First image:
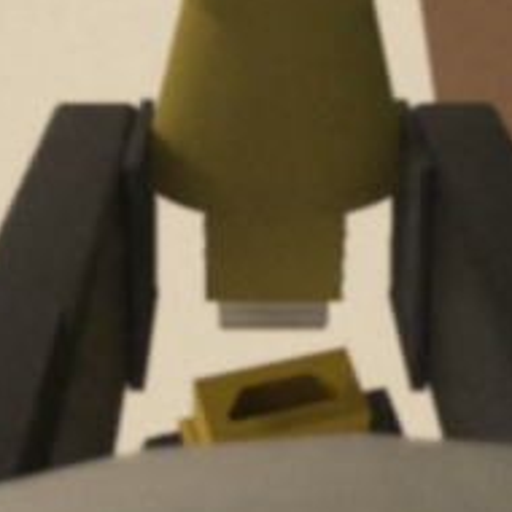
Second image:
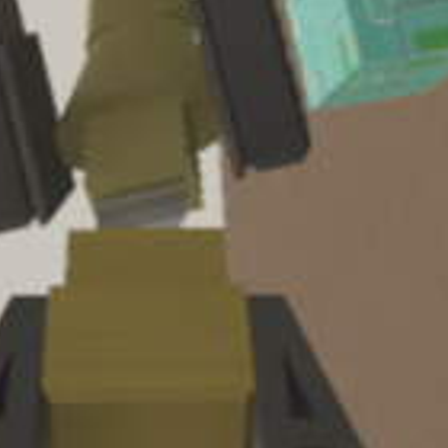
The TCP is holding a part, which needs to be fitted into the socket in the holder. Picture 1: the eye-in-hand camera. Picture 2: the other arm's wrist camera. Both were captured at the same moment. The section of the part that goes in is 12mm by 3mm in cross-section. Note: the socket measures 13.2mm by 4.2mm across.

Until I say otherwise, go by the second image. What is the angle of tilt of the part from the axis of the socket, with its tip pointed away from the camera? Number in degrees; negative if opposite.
-5.1
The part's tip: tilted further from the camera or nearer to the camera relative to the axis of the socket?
nearer
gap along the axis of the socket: 8.0 mm
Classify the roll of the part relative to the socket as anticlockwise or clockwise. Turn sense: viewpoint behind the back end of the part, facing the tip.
clockwise
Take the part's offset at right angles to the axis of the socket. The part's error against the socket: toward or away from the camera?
Away
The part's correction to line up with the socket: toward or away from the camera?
Toward
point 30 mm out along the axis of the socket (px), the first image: (293, 221)
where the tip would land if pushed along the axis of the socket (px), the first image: (270, 362)
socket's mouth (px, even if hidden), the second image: (145, 256)
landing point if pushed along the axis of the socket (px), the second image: (145, 284)
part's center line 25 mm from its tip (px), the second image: (142, 119)
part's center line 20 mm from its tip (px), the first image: (274, 188)
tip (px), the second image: (144, 235)
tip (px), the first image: (272, 319)
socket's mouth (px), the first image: (281, 395)
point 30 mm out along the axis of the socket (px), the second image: (142, 94)
